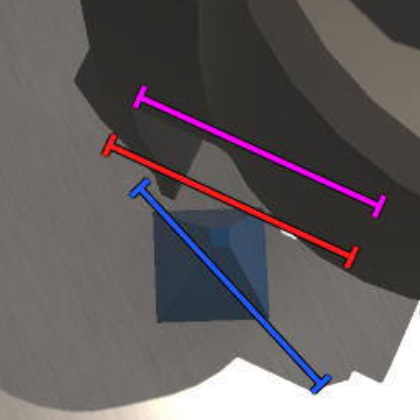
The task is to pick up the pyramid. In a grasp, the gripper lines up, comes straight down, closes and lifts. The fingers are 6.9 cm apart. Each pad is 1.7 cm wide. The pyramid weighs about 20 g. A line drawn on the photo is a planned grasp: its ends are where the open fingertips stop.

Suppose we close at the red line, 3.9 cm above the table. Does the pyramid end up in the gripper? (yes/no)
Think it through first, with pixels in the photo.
Open fingertips: (109, 145) and (351, 257)
Way in: clear.
The fingers overlap it by 1.4 cm from their tips.
They meet a corner or a slope.
That's too steep for friction to hold.
Answer: no
